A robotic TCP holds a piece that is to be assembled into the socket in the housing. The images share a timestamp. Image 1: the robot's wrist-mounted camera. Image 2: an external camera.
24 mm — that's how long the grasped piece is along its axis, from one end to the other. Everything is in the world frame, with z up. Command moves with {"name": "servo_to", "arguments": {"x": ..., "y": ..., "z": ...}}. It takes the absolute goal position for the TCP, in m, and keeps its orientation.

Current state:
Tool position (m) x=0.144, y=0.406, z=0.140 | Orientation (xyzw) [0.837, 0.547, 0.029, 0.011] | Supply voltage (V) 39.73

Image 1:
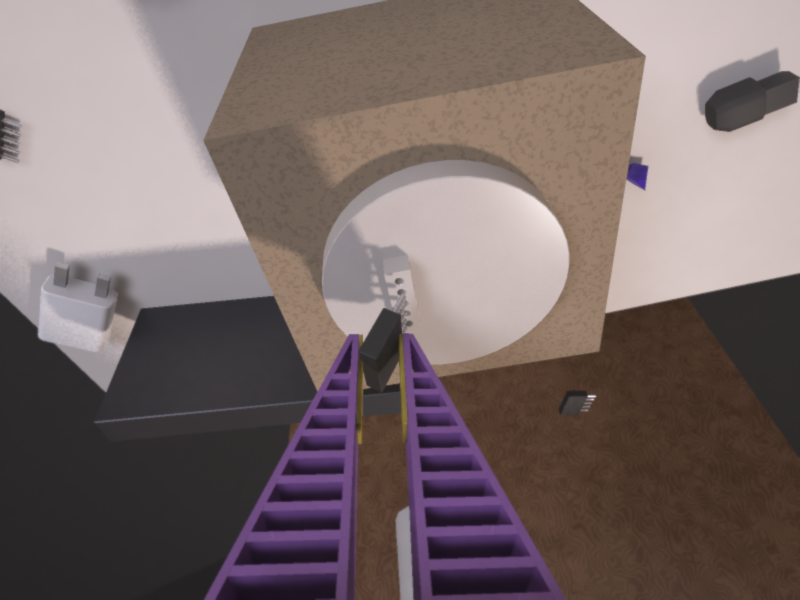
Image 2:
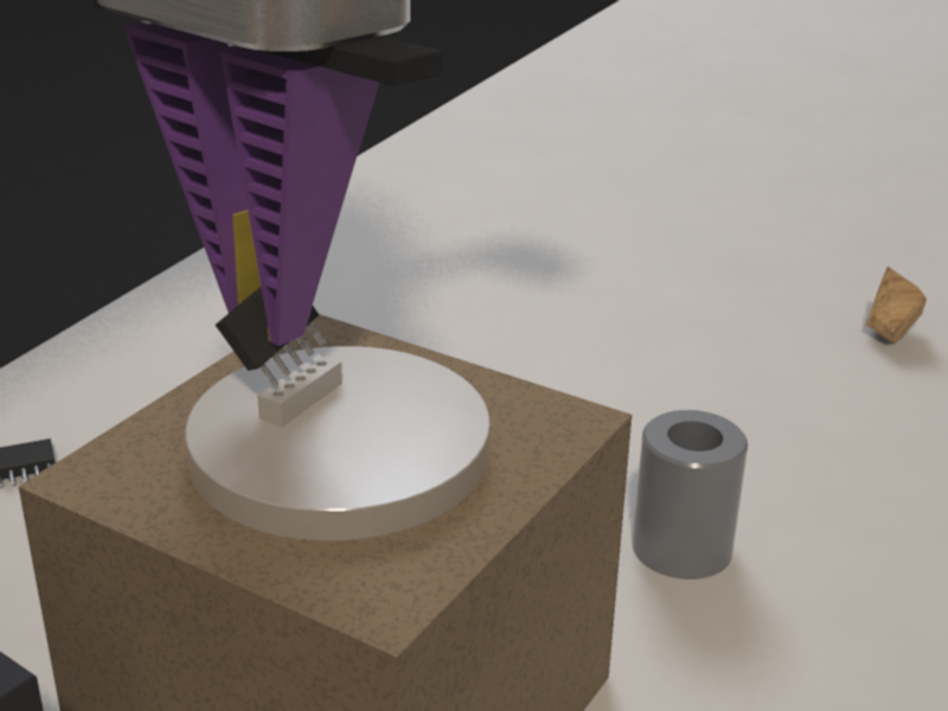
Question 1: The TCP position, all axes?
x=0.144, y=0.406, z=0.140
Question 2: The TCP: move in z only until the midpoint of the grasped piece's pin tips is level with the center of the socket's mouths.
{"name": "servo_to", "arguments": {"x": 0.144, "y": 0.406, "z": 0.136}}
